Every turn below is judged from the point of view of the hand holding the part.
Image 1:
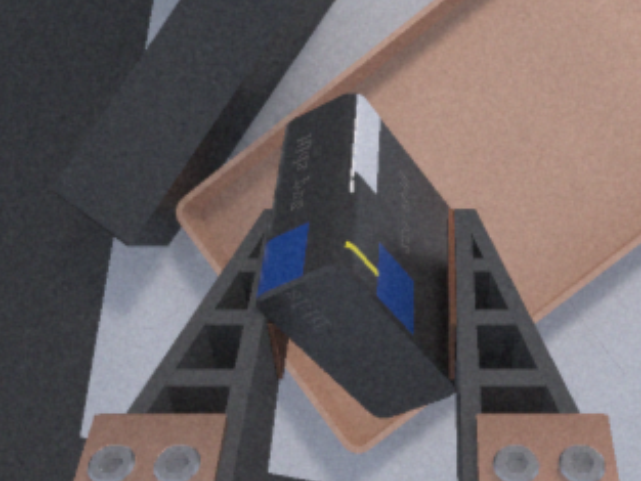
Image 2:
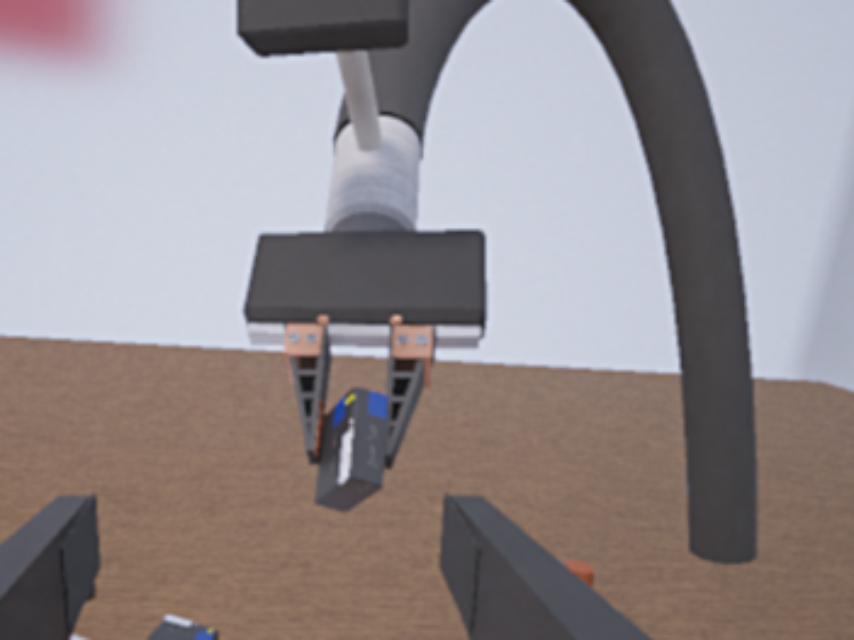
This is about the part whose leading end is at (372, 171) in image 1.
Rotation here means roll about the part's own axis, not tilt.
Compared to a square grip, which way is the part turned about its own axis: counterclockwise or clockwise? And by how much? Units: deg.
30.3 degrees counterclockwise

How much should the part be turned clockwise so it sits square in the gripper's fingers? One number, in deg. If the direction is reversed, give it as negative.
30.3
